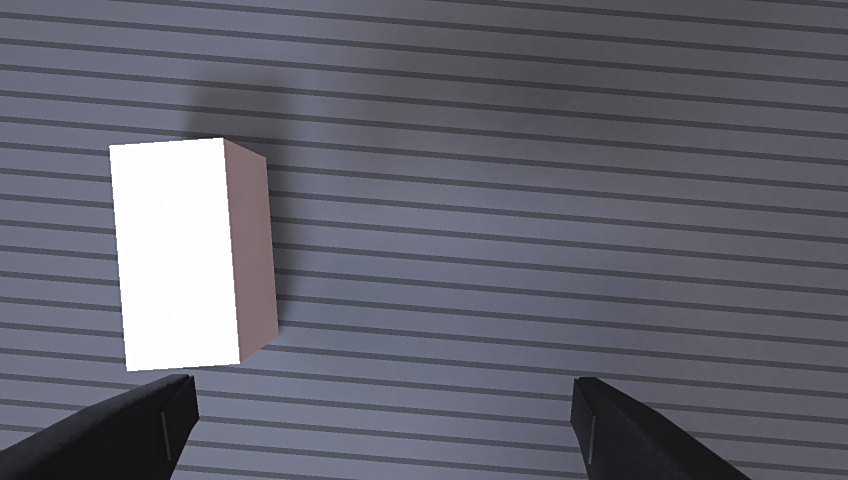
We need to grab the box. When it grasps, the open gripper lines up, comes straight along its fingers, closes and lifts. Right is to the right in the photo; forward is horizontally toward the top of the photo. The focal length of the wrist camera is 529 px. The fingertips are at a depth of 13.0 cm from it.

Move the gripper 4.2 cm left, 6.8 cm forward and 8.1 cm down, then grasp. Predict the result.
A finger hits the box on the way in.
